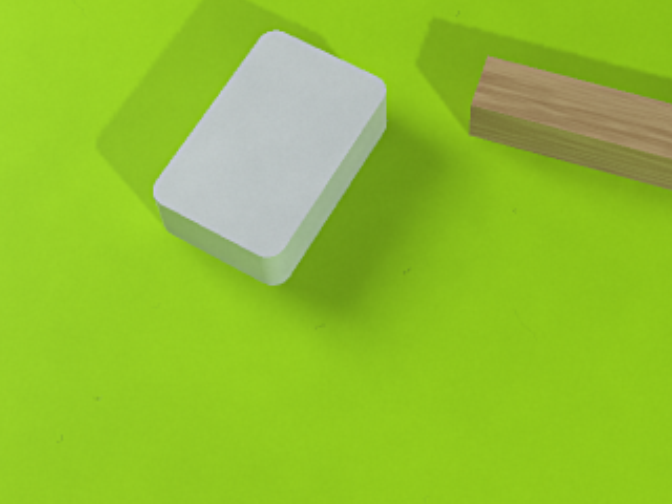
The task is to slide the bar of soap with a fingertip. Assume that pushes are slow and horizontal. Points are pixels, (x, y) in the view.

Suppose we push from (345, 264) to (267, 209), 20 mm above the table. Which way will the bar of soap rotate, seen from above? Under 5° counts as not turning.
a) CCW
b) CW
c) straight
b

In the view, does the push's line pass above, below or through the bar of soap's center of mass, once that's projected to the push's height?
Below it

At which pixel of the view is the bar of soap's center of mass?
(274, 155)
